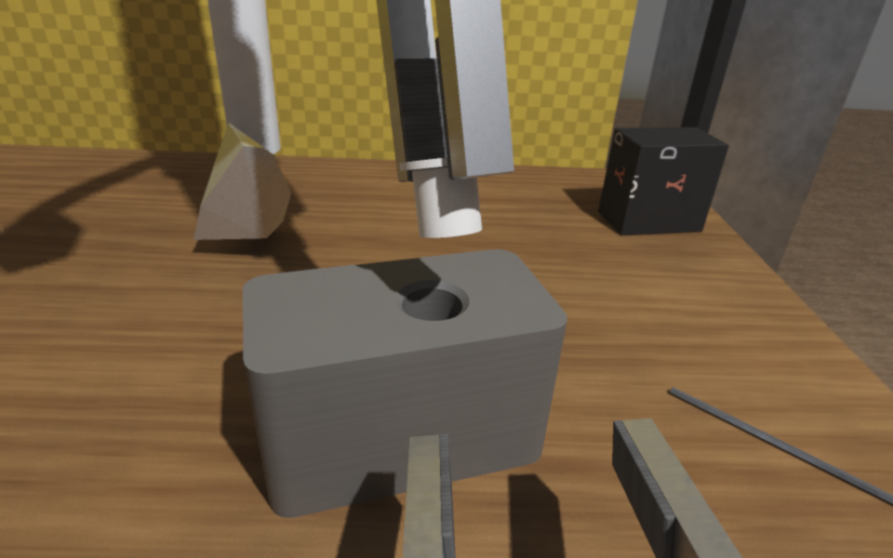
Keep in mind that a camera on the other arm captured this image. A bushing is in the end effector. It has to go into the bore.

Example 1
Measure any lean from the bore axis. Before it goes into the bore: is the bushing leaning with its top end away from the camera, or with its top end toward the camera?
away
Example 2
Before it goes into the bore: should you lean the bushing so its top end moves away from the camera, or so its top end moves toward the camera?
toward
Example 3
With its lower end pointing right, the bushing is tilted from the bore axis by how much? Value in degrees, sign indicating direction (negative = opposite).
9
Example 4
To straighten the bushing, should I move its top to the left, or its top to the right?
Top to the right
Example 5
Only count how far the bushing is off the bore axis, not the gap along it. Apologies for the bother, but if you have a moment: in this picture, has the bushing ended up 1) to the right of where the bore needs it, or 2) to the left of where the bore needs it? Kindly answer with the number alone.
1
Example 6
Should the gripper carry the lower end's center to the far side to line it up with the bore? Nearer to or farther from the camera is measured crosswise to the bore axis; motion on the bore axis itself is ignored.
Yes
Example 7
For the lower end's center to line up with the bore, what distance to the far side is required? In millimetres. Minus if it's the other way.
4
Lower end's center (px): (450, 232)
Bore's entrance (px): (432, 299)
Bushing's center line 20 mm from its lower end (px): (443, 160)
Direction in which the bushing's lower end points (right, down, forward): [0.11, 0.97, 0.20]
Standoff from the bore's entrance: 26 mm
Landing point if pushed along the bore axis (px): (446, 307)
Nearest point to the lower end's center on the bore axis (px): (435, 225)
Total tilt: 22°
